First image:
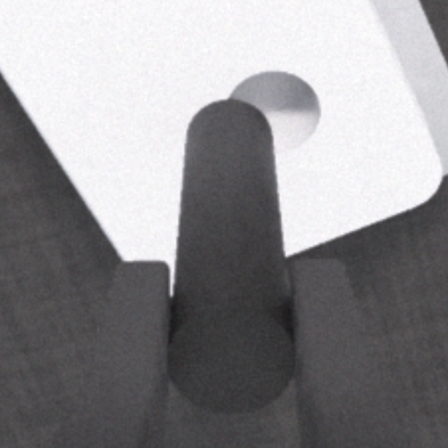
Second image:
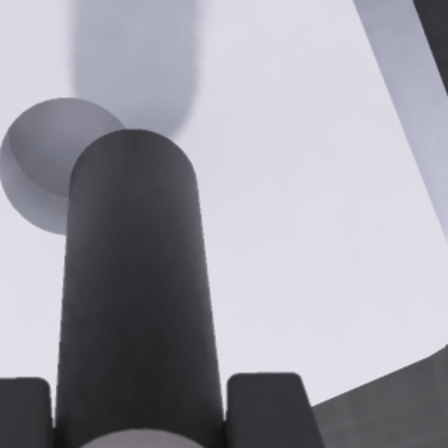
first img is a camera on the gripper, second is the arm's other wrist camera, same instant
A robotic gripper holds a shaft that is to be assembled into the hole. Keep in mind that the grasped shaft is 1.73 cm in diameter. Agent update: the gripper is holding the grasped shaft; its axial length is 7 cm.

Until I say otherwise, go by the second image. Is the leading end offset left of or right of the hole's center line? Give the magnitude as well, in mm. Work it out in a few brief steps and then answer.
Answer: Leading end at [133, 190], hole at [69, 168]
Gap along the axis ≈ 10.0 mm
Pushed straight in, it lands at [134, 168]
Its miss has a component of 64.7 px right
Scale that way ≈ 7.16 px/mm
Offset = 64.7 / 7.16 = 9.0 mm
Answer: right, 9.0 mm
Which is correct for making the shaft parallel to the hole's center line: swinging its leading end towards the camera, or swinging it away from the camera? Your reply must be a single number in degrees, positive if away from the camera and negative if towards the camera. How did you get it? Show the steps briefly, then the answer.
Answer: Leading end at [133, 190]
50 mm back along its center line: [138, 391]
If it were straight, that would be at [132, 342]
The difference has a component of 49.9 px away from the camera
At about 8.76 px/mm, that's 49.9 / 8.76 = 5.7 mm
Its back end leans asin(5.7 / 50) = 7° that way, so its leading end points towards the camera
Answer: +7
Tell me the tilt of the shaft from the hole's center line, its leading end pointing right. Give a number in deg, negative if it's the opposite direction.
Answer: -1
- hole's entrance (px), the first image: [272, 113]
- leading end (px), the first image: [229, 139]
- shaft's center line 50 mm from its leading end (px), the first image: [230, 279]
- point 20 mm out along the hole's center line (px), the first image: [278, 167]
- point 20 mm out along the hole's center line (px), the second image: [62, 215]
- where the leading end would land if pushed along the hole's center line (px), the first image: [228, 113]
